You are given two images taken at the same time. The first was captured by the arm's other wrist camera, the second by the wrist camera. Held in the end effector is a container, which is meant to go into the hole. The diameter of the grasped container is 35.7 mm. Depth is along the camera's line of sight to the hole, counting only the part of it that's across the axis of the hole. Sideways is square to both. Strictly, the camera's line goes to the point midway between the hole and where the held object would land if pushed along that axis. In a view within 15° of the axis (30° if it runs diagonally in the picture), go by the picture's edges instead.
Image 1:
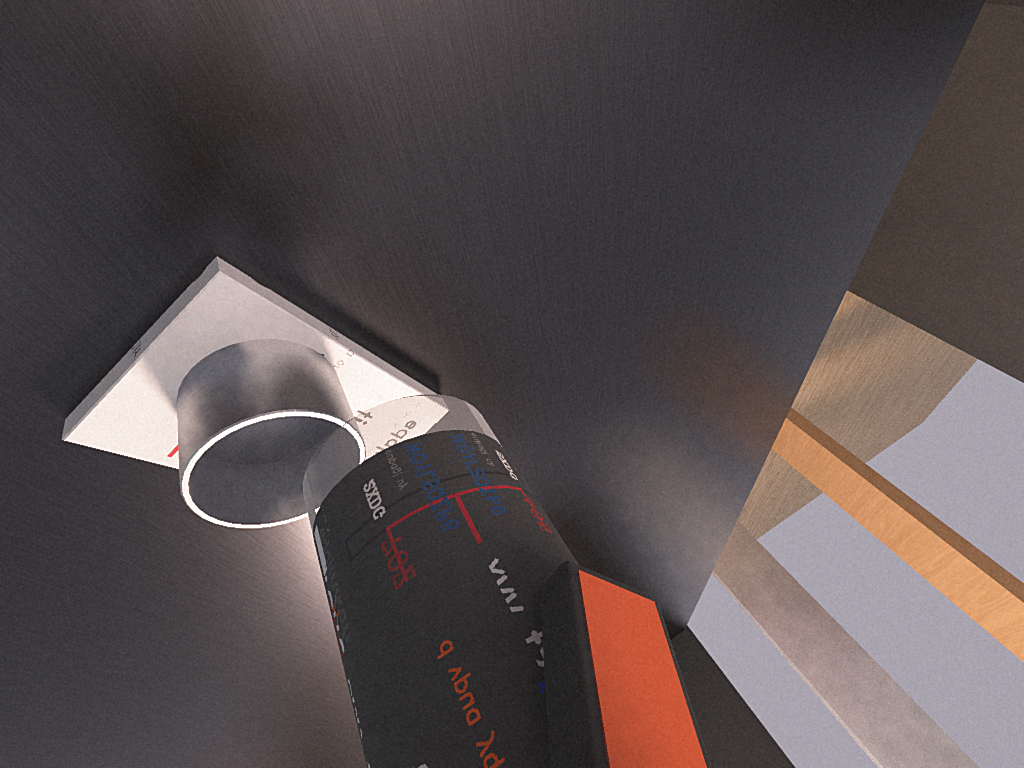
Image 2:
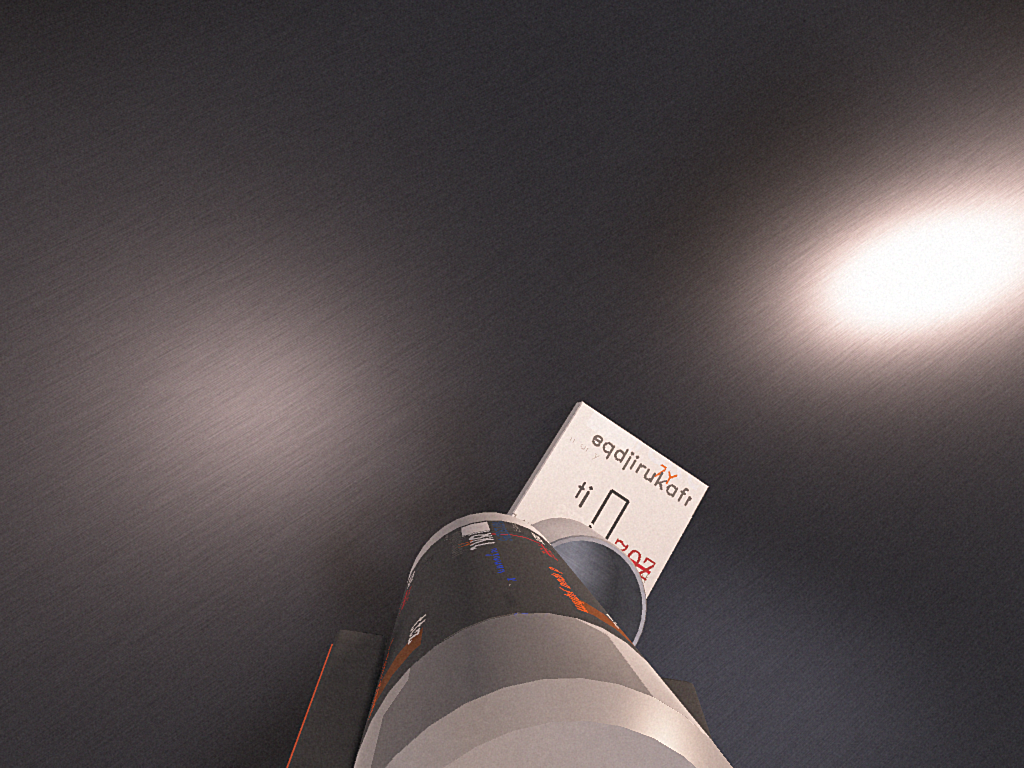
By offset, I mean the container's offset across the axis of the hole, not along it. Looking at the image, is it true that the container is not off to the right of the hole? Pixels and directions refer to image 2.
Yes

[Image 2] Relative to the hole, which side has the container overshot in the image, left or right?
Left

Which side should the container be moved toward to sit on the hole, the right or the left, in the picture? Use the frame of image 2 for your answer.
right

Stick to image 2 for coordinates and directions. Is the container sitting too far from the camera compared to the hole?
No

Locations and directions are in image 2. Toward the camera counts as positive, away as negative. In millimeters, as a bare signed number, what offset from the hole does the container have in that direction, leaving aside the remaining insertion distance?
26.5

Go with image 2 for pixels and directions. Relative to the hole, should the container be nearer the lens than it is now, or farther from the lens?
Farther
